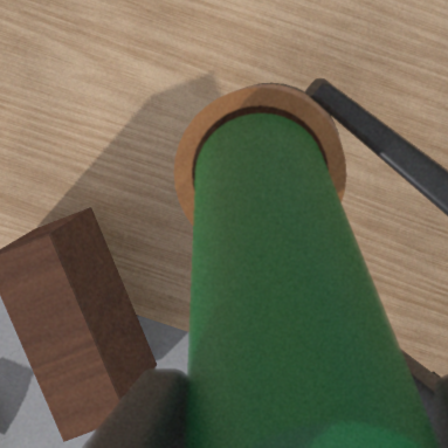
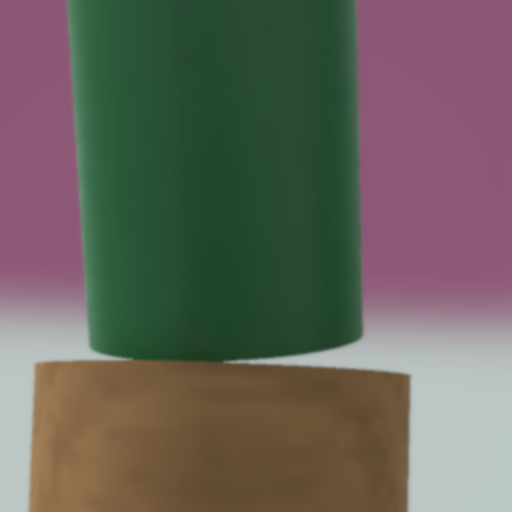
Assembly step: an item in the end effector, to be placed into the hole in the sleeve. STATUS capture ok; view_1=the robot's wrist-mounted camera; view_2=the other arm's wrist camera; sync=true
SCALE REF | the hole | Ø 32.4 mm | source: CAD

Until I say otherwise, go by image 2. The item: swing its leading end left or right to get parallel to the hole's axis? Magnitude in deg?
Left, 4°

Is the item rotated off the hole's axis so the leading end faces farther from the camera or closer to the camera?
Farther
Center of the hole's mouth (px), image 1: (260, 174)
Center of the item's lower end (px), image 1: (260, 175)
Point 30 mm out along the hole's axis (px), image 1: (250, 192)
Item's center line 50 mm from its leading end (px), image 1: (276, 266)
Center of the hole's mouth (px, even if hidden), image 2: (223, 370)
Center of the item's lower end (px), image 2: (226, 337)
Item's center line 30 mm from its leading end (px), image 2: (214, 56)
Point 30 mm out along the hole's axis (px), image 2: (231, 102)
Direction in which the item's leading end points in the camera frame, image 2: [0.04, 0.99, 0.16]
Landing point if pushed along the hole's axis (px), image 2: (225, 370)
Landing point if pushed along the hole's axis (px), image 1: (261, 173)

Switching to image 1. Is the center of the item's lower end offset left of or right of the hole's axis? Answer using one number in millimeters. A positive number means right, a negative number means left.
0.3

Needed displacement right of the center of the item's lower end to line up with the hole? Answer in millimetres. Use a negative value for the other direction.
-0.3

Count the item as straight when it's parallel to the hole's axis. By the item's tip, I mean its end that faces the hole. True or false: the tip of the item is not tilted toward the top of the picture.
False

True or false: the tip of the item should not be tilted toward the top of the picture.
True
